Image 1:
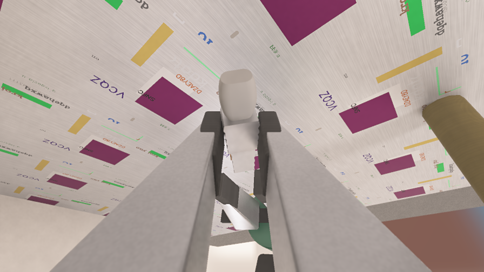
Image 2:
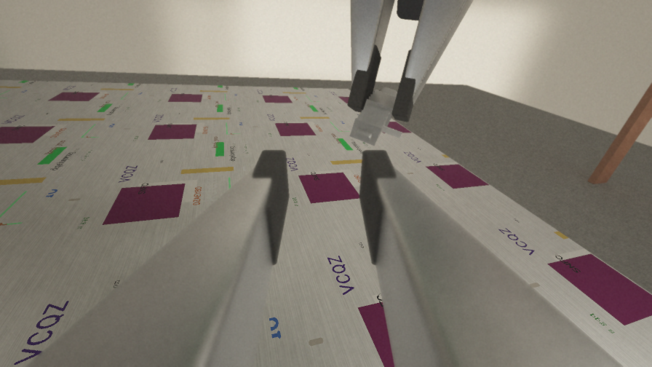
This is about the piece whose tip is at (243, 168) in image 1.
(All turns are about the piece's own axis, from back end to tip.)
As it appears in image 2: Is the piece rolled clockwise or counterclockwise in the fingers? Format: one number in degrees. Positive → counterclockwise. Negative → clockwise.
-10
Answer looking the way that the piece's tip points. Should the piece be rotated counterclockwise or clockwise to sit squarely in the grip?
clockwise
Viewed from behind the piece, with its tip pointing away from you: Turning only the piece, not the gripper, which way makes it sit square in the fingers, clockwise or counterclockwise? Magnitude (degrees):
clockwise, 10°
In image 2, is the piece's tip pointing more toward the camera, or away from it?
toward
